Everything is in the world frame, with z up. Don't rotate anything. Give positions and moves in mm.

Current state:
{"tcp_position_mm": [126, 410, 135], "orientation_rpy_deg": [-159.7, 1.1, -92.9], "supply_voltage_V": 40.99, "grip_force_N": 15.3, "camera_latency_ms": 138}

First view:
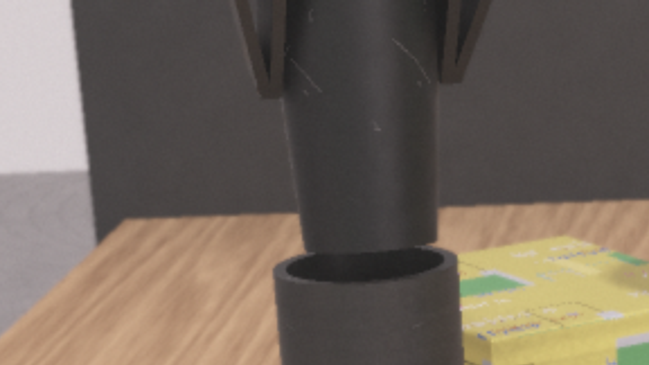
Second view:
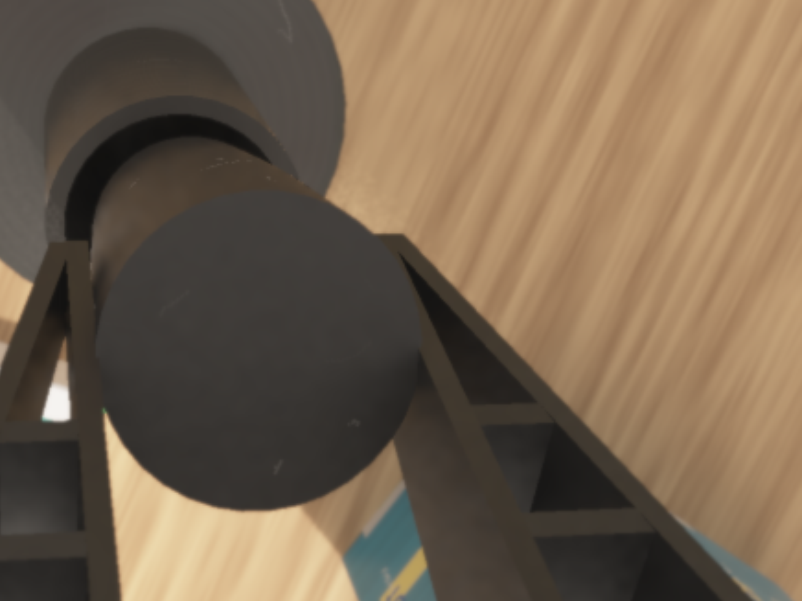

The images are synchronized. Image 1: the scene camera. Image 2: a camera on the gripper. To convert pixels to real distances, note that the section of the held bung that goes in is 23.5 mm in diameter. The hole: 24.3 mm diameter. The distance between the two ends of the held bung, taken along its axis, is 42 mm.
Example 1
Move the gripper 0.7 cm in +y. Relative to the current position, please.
[0, 7, 0]
